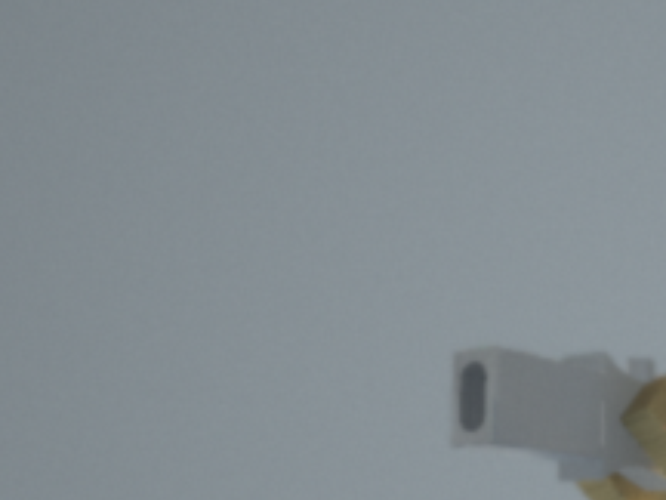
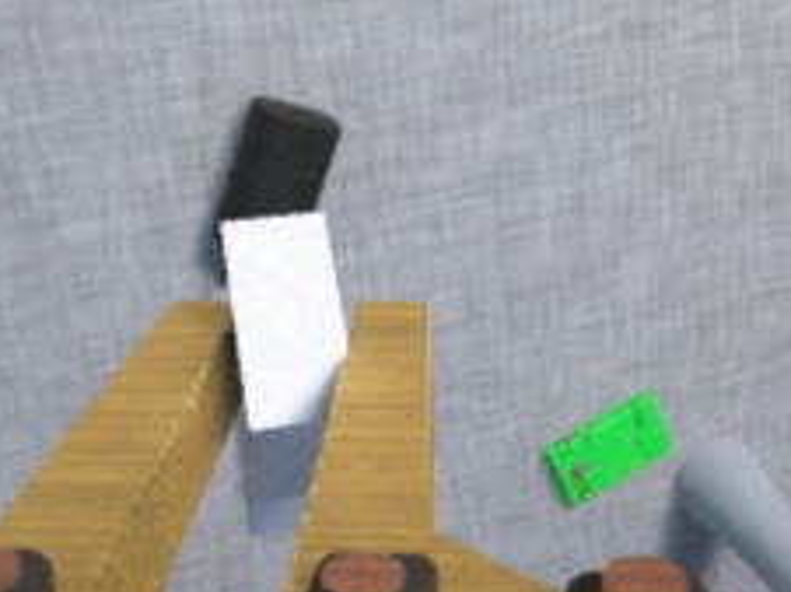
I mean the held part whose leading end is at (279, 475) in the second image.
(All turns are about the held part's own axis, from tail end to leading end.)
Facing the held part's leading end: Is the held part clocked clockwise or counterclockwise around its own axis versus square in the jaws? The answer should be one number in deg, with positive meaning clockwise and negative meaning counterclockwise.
12

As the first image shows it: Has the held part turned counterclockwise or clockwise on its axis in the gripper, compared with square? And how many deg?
clockwise, 12°

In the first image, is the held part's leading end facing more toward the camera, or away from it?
toward

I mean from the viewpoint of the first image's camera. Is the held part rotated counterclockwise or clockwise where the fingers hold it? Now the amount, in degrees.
clockwise, 12°
